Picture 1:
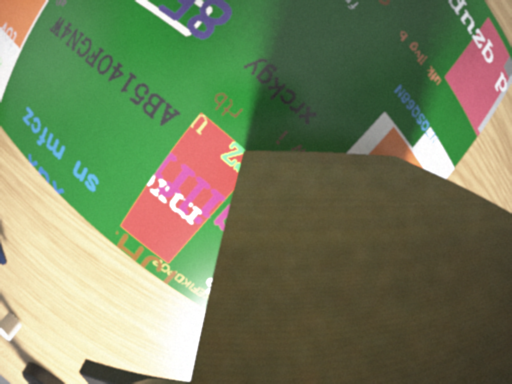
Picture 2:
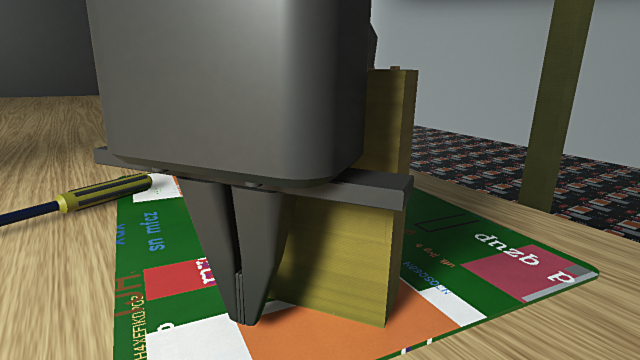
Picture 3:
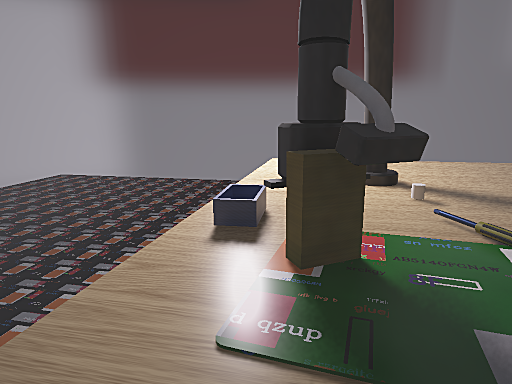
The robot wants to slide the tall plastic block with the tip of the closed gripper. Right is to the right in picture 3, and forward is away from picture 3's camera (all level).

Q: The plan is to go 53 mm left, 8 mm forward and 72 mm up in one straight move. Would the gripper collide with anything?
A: No
